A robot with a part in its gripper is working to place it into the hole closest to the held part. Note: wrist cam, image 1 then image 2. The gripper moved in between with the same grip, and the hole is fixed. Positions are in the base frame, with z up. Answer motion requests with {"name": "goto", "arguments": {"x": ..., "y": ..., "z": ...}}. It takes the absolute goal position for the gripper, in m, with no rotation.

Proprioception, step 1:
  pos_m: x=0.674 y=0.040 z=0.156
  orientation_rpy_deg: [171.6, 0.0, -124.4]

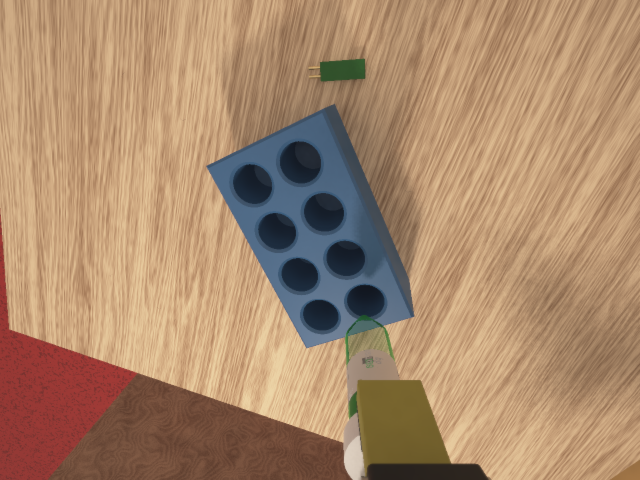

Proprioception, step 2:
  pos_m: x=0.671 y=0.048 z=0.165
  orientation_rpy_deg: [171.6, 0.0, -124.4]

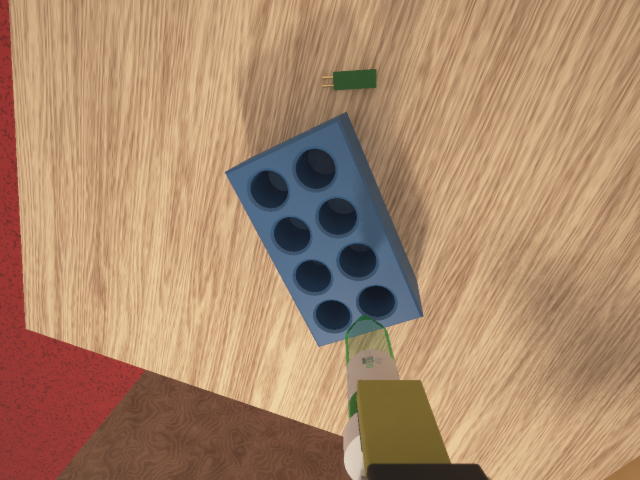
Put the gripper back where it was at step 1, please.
{"name": "goto", "arguments": {"x": 0.674, "y": 0.040, "z": 0.156}}
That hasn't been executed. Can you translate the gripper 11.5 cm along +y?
{"name": "goto", "arguments": {"x": 0.671, "y": 0.163, "z": 0.165}}
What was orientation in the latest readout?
[171.6, 0.0, -124.4]
